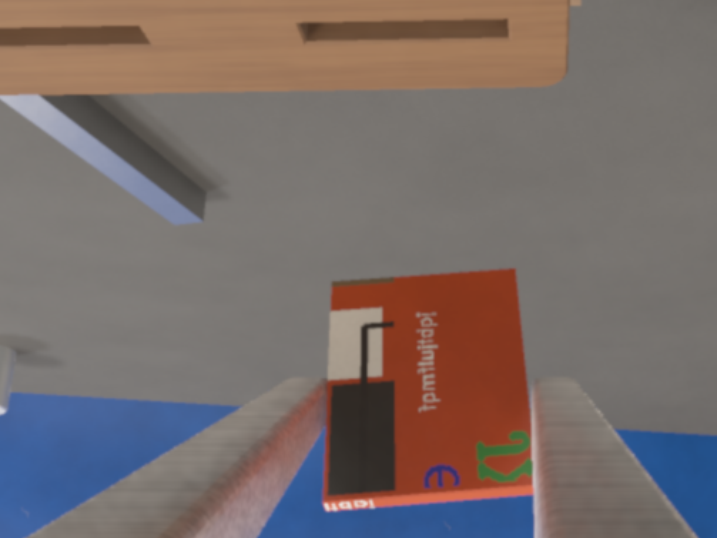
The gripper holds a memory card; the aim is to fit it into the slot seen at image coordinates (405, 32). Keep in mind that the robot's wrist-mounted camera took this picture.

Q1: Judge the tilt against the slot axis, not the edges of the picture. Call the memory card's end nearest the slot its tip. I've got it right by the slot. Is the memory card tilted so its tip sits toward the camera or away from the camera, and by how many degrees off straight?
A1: Tip away from the camera, 18°
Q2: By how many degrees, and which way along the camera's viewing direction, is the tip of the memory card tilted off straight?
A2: 18° away from the camera
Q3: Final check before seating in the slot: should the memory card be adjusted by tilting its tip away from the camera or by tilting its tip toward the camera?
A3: It should be adjusted by tilting its tip 18° toward the camera.
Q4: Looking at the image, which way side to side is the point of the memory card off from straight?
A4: Left
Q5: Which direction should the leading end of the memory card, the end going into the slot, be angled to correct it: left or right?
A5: right
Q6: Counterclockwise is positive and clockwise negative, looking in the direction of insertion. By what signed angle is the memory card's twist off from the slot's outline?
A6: -2°
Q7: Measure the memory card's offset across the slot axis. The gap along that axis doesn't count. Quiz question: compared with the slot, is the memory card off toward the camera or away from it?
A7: Away from it
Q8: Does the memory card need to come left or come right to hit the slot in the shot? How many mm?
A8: Left, 3.6 mm
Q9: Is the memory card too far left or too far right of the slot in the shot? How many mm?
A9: Right, 3.6 mm
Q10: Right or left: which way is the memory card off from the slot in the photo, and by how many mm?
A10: Right, 3.6 mm
